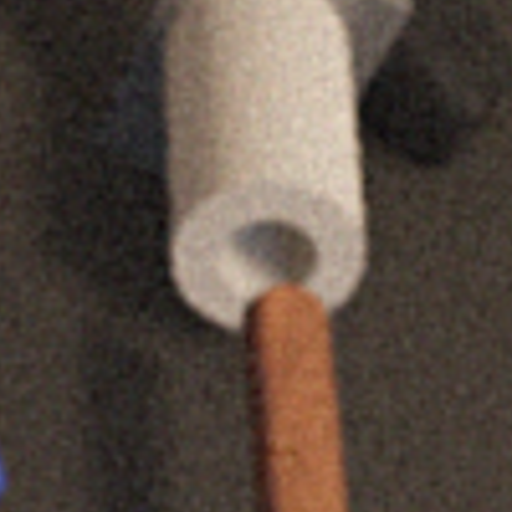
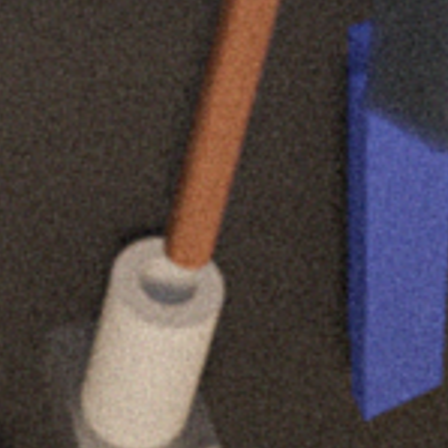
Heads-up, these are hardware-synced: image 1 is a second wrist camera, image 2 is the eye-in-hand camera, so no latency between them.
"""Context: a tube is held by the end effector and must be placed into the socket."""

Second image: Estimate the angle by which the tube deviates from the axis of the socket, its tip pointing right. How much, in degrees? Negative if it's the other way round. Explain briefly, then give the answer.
Tip at (187, 249)
30 mm back along its center line: (224, 103)
If it were straight, that would be at (229, 103)
The difference has a component of 4.2 px left
At about 6.17 px/mm, that's 4.2 / 6.17 = 0.7 mm
Its rear end leans asin(0.7 / 30) = 1° that way, so its tip points right
=> 1
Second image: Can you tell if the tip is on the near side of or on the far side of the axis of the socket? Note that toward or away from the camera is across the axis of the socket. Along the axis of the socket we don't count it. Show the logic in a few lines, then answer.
The second image: tip at (187, 249), socket at (168, 281)
The first image: tip at (284, 318), socket at (268, 259)
Let g be the gap along the axis, d the offset away from the second image's camera, and s the offset to the right in the second image
s ≈ 1.6 mm
In the second image it looks 5.5 mm out along the axis: 0.72 g + 0.69 d = 5.5
In the first image it looks 1.3 mm across the axis (right is positive): -0.88 d - 0.48 s = 1.3
Solving: g = 9.9 mm, d = -2.4 mm
=> Near side
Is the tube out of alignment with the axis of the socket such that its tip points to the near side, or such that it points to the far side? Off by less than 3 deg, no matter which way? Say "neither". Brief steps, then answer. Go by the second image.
If it were straight, the tube would be seen about 48° from end-on
It's seen about 47° from end-on
Its rear end leans 48 - 47 = 1° to the near side, so its tip points to the far side
=> neither
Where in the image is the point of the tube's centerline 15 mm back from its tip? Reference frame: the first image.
(295, 442)
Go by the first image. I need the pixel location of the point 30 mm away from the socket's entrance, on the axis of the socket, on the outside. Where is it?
(282, 502)
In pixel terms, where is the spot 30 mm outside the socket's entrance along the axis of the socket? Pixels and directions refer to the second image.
(208, 142)
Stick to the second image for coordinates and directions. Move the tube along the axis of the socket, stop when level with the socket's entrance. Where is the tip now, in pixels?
(174, 294)
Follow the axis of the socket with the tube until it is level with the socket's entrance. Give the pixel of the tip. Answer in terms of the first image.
(279, 239)
